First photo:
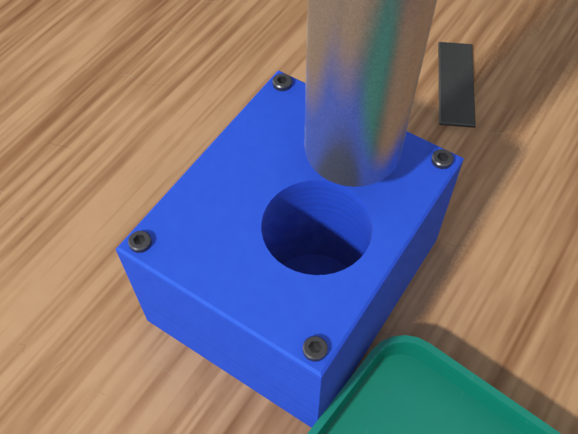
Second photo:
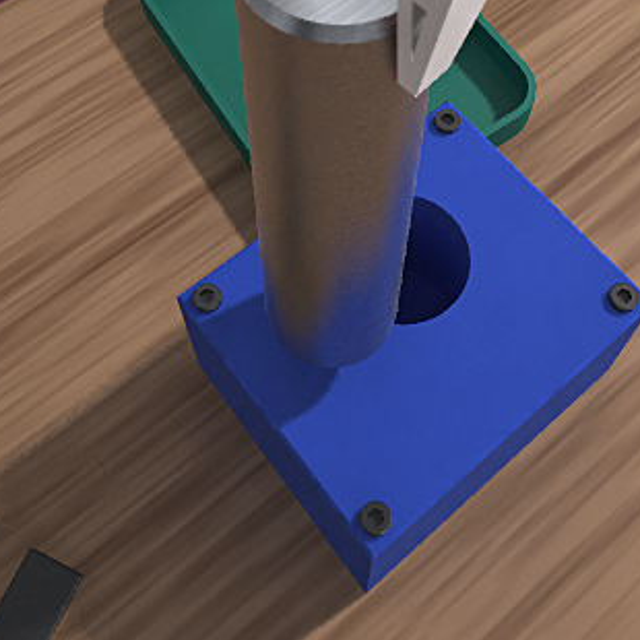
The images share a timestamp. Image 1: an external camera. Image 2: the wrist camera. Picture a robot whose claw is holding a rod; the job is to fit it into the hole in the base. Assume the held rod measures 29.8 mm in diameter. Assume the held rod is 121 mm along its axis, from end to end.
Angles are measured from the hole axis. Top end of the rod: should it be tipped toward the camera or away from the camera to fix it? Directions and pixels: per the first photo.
away

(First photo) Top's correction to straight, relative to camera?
3° away from the camera.

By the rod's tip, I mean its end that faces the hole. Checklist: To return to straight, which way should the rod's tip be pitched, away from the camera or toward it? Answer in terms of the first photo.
The tip should be pitched 3° toward the camera.

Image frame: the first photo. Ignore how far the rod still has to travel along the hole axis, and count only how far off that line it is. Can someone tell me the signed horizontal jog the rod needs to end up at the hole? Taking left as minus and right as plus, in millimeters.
-9 mm

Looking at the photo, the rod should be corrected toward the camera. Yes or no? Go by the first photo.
Yes

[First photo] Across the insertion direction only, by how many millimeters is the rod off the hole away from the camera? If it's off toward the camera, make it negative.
+22 mm

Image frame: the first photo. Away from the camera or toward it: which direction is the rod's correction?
Toward the camera.
